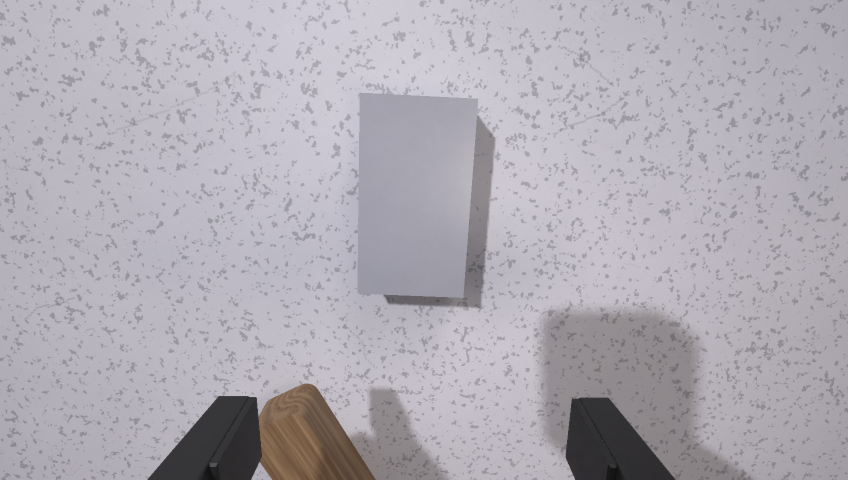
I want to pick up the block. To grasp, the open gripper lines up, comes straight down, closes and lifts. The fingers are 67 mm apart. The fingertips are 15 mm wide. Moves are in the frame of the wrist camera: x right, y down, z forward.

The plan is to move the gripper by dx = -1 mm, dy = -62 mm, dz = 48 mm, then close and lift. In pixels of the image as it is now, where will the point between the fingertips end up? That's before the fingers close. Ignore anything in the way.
(415, 174)

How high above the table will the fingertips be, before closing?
16 mm

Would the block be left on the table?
No.

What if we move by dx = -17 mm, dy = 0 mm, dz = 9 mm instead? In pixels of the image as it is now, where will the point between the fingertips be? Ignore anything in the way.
(342, 411)

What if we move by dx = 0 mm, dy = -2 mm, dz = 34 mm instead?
(417, 372)

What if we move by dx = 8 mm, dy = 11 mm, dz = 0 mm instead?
(452, 475)

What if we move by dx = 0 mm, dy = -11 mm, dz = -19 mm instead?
(412, 407)
